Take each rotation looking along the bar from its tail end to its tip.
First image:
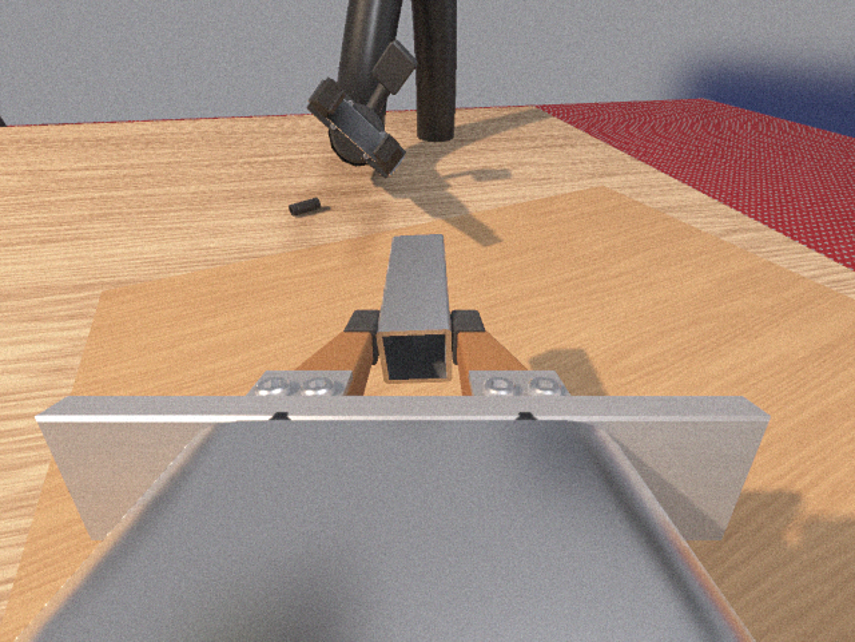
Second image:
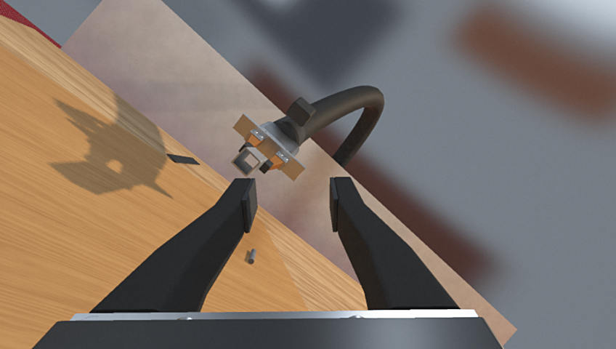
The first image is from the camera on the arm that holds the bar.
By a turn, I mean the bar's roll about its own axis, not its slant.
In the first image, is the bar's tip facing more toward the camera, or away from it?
away

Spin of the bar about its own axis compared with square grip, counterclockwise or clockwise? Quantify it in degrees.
counterclockwise, 3 deg
